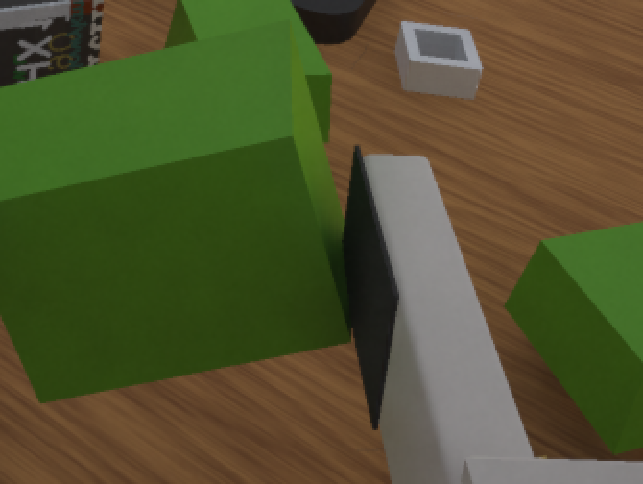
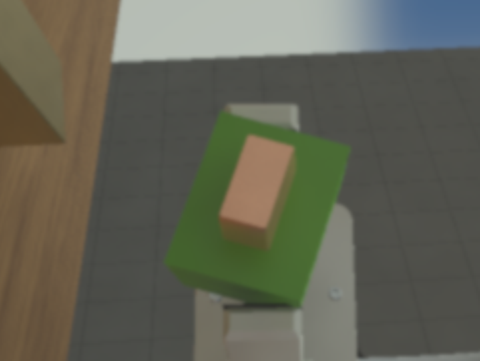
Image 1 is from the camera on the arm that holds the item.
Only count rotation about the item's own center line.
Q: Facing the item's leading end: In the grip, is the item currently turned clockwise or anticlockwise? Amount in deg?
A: Clockwise, 18°
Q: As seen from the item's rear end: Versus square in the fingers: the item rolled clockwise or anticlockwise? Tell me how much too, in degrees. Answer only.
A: Anticlockwise, 18°
